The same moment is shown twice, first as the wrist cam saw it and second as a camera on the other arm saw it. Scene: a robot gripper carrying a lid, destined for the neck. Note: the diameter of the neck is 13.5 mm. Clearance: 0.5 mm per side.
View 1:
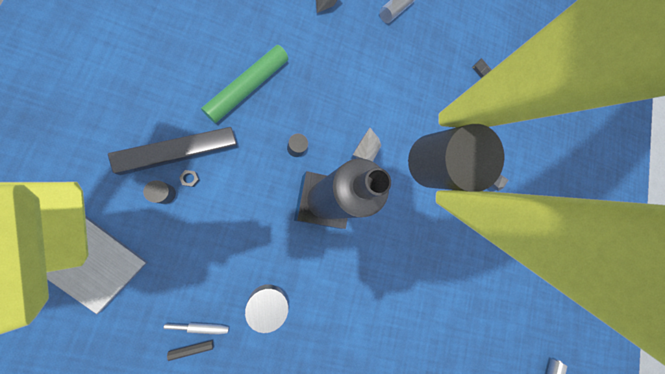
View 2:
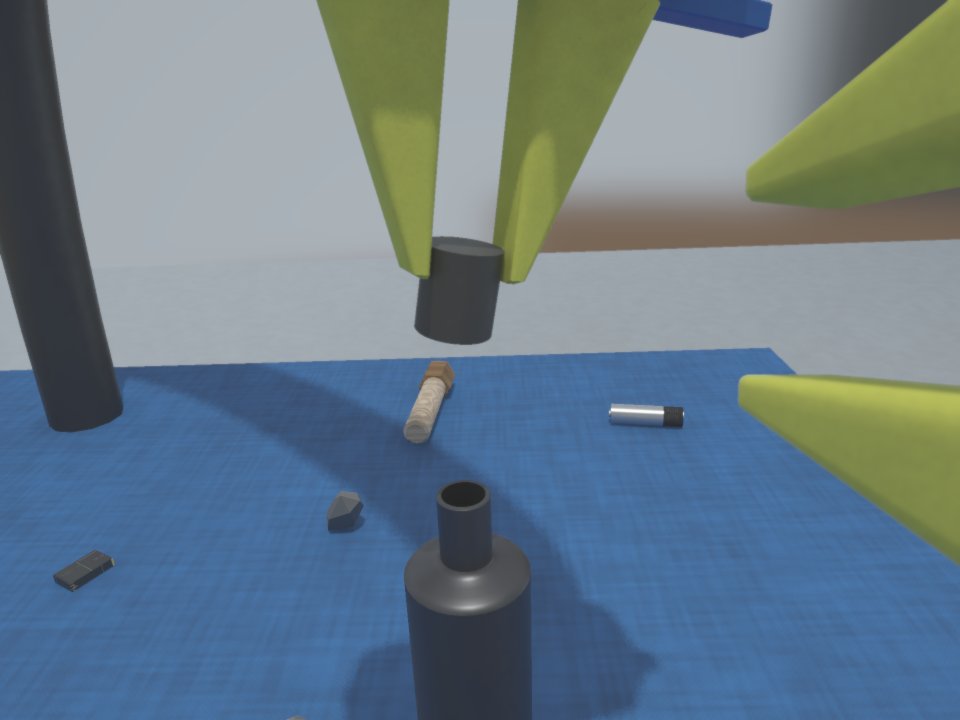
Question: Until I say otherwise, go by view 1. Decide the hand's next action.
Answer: Tilt the lid's rear end 9 degrees toward the top of the picture and 5 degrees further from the camera, pivoting on its leading end. Then push it straight on.
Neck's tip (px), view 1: (378, 181)
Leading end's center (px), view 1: (432, 161)
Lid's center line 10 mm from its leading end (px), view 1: (451, 159)
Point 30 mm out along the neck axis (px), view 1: (411, 169)
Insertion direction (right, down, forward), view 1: [-0.24, 0.12, 0.96]
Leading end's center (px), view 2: (452, 331)
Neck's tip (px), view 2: (463, 494)
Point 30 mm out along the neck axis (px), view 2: (457, 383)
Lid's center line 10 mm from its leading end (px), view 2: (458, 288)
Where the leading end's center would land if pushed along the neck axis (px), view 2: (461, 494)
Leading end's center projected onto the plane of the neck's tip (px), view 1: (378, 180)
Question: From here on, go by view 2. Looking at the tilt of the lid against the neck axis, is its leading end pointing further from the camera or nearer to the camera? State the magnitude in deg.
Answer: 1 degree nearer
